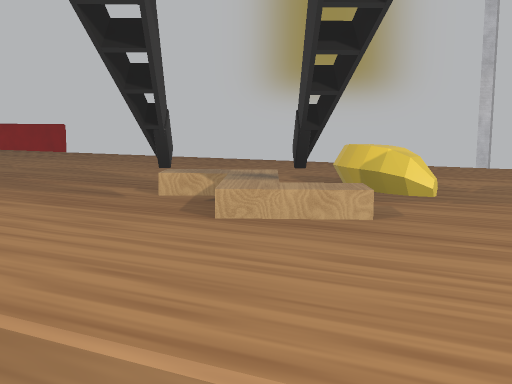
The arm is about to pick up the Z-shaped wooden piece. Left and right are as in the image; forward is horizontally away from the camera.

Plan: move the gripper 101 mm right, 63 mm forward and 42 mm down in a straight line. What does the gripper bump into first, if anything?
The Z-shaped wooden piece
